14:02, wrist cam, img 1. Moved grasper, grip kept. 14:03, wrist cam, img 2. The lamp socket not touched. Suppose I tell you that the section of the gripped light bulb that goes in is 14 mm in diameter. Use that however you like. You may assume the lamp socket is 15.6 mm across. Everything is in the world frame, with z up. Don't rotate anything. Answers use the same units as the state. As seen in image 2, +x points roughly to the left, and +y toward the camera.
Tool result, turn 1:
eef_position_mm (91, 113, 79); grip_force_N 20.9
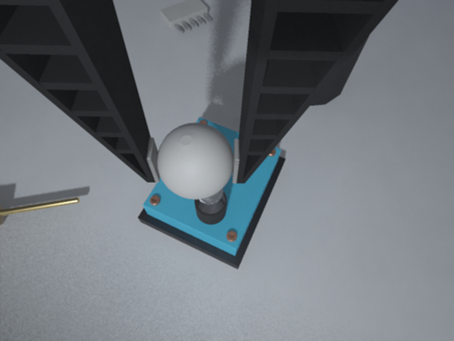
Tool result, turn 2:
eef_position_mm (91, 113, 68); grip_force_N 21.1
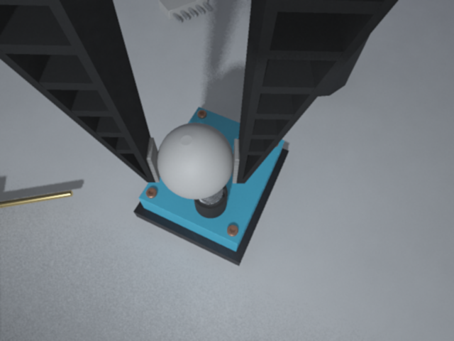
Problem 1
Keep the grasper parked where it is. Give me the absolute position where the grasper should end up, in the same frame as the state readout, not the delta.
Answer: (91, 113, 68)
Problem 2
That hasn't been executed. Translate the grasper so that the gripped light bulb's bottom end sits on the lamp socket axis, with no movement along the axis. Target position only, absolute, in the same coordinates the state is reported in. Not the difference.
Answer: (91, 112, 68)
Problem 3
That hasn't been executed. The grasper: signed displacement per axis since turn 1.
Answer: (0, 0, -11)
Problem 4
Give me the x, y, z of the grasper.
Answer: (91, 113, 68)
